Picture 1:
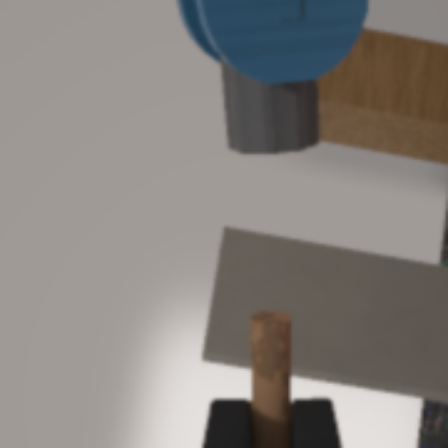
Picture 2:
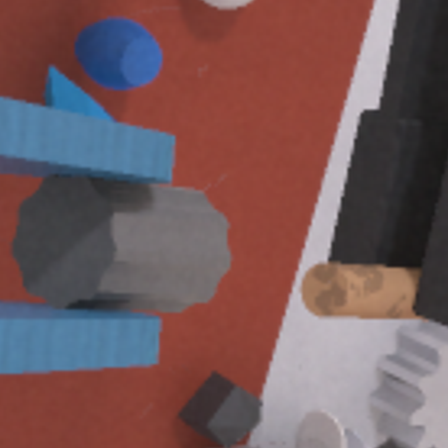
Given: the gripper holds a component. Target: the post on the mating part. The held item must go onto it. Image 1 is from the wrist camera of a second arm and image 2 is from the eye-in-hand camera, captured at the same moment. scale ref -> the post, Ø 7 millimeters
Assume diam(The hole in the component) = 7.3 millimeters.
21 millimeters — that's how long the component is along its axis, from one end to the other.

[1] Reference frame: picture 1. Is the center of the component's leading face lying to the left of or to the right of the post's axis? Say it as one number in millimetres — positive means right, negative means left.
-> 0.8
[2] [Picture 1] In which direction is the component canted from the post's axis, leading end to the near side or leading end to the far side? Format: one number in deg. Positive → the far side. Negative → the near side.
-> 1.0
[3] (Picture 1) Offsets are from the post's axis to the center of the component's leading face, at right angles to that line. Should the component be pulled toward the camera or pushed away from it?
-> pushed
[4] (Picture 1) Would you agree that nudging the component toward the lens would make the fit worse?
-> Yes
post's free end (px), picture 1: (270, 317)
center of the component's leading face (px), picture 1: (274, 145)
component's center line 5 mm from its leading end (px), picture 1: (272, 111)
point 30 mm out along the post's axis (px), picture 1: (269, 135)
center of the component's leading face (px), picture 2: (181, 249)
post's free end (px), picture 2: (323, 289)
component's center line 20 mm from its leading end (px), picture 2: (66, 240)
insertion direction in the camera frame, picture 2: [0.70, 0.06, 0.71]
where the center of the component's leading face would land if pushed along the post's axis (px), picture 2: (326, 260)
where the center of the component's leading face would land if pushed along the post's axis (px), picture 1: (275, 325)
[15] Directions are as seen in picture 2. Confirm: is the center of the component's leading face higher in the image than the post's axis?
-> yes
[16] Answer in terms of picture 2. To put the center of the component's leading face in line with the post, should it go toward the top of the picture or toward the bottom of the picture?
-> down
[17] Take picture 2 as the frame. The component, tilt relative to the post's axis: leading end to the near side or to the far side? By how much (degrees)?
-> far side, 3.5°
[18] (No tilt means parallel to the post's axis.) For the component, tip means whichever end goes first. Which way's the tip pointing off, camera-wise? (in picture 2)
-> Away from the camera.
